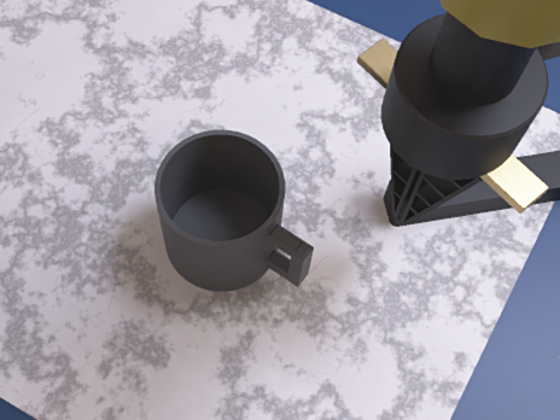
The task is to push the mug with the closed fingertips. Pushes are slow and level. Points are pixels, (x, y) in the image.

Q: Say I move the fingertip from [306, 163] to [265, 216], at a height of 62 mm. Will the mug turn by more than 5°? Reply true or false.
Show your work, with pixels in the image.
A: In the image, it goes mostly down.
The center of mass is at [228, 222]. Projected to the push's height, it's at [227, 203].
The push's line passes right of the center of mass.
Pushing down, right of the center of mass, turns it clockwise.
Answer: true
